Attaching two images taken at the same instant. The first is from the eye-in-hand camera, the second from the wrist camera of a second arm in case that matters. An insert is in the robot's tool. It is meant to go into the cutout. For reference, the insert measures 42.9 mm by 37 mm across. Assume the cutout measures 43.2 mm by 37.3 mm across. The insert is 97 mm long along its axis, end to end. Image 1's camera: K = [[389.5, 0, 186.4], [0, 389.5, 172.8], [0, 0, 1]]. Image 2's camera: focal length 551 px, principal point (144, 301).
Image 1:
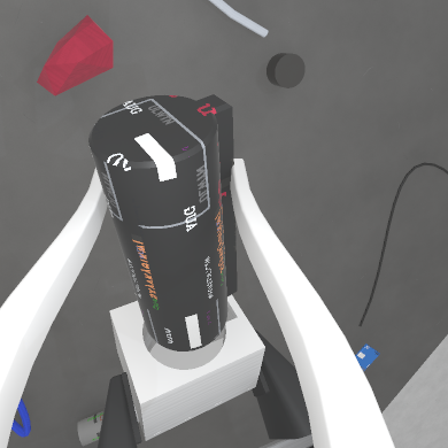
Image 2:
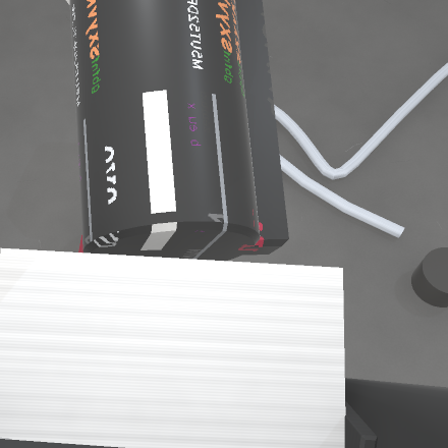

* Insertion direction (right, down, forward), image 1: [0.00, 0.81, 0.59]
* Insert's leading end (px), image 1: (185, 311)
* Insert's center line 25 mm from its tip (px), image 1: (179, 277)

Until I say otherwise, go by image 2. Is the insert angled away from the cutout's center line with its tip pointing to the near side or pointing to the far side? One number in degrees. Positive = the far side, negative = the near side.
1

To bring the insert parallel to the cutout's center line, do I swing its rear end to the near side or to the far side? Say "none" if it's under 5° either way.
none
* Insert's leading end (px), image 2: (171, 253)
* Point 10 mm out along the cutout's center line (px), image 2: (163, 236)
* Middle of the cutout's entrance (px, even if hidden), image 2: (161, 284)
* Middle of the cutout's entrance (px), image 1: (184, 328)
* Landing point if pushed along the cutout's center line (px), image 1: (185, 321)
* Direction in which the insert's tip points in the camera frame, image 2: [0.07, 0.99, -0.15]
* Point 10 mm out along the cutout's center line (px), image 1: (184, 314)

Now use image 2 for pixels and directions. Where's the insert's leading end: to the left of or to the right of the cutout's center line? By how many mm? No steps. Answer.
2 mm right

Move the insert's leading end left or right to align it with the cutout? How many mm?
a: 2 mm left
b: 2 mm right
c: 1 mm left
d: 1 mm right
a
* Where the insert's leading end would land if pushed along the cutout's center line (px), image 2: (170, 287)

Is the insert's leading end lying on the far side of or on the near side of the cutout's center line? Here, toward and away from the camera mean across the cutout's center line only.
Far side

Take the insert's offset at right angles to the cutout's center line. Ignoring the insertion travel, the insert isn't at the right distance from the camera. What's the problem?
It's too far from the camera.
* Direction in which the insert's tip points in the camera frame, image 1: [0.10, 0.77, 0.63]

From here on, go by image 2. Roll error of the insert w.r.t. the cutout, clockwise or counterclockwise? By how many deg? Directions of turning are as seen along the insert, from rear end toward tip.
6° counterclockwise
